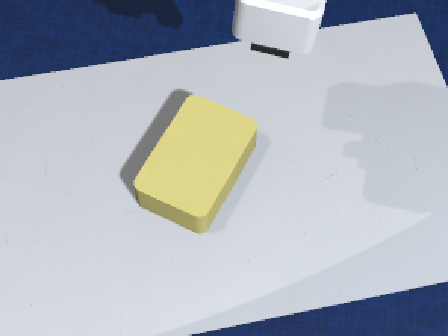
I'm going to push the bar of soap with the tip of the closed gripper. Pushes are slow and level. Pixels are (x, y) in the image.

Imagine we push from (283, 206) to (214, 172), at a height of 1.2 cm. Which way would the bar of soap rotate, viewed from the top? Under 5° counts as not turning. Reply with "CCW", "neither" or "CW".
neither
